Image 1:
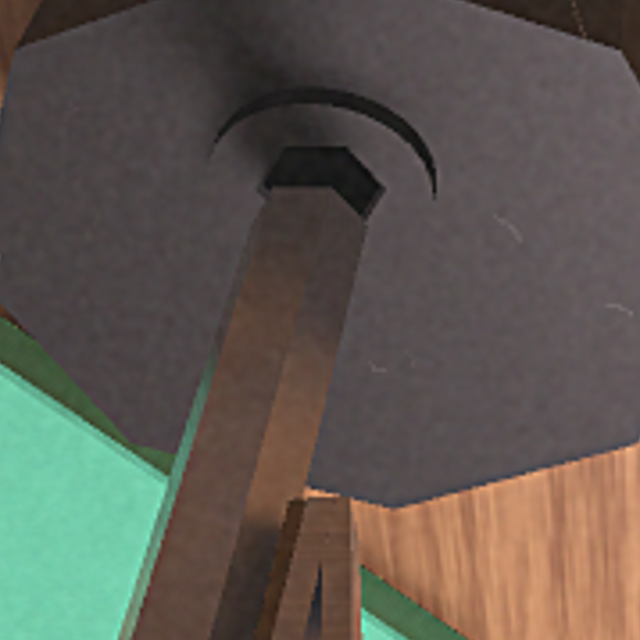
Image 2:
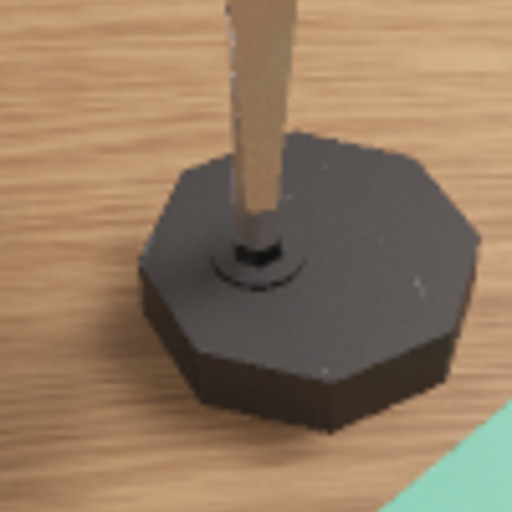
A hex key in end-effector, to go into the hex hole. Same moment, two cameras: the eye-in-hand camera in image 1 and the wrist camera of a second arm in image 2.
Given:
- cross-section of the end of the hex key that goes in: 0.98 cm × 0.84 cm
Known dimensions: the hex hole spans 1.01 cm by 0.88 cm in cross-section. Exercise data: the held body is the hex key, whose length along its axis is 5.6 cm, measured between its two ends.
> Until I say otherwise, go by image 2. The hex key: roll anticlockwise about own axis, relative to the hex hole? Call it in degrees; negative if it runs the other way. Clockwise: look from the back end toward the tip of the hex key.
0
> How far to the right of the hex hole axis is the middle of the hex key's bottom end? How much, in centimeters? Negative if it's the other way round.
0.0
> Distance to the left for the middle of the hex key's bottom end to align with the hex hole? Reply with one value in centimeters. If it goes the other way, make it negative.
0.0
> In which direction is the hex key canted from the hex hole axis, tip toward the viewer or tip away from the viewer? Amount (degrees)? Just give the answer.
0°
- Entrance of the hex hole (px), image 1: (320, 188)
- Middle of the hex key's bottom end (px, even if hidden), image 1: (310, 220)
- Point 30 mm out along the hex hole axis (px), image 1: (236, 487)
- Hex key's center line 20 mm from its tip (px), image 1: (256, 414)
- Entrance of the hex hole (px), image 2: (258, 248)
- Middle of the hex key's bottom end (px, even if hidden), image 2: (257, 235)
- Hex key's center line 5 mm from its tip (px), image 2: (256, 218)
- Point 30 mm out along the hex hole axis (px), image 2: (256, 140)
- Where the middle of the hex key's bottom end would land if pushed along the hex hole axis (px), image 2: (257, 248)
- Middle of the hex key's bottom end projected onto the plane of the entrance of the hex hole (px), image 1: (320, 187)
